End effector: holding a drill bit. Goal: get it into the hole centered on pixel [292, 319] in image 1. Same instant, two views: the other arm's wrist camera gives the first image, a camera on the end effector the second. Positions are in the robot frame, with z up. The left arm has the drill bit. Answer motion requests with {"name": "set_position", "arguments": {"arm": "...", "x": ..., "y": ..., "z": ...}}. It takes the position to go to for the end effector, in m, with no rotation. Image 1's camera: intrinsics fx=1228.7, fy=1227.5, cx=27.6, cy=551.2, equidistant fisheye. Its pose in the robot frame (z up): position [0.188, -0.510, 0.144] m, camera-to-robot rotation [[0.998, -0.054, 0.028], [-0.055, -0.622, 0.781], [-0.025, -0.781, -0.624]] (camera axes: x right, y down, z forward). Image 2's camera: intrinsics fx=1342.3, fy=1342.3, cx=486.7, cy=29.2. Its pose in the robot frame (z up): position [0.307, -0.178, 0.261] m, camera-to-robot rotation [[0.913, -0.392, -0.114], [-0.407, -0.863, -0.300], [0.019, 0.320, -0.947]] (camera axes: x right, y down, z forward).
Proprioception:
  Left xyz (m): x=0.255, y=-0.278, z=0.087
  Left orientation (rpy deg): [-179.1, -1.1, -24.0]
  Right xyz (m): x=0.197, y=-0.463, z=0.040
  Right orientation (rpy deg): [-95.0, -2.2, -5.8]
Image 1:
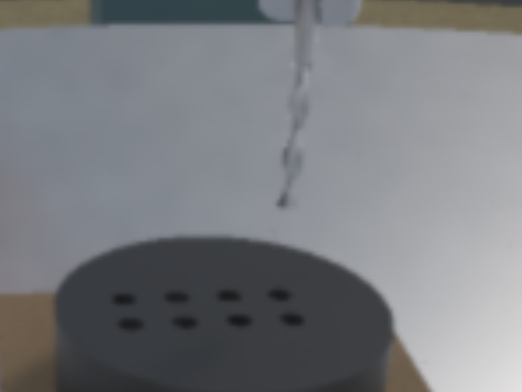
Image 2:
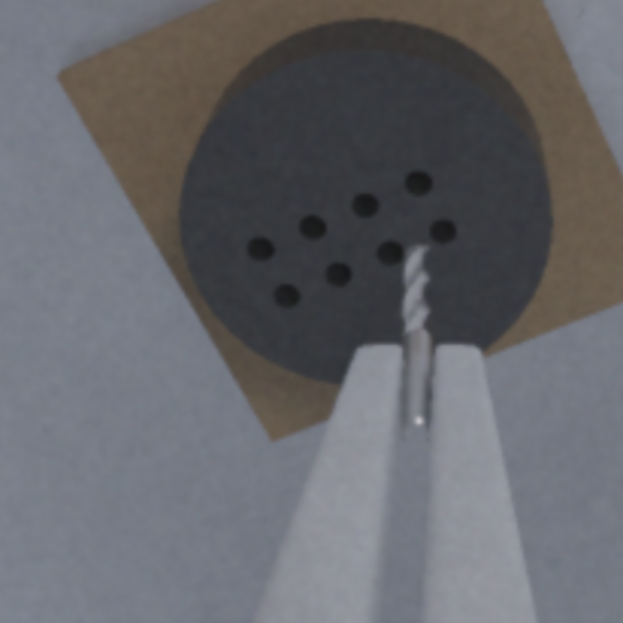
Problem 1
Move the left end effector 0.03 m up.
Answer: {"name": "set_position", "arguments": {"arm": "left", "x": 0.255, "y": -0.278, "z": 0.117}}
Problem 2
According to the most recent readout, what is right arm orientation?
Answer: [-95.0, -2.2, -5.8]
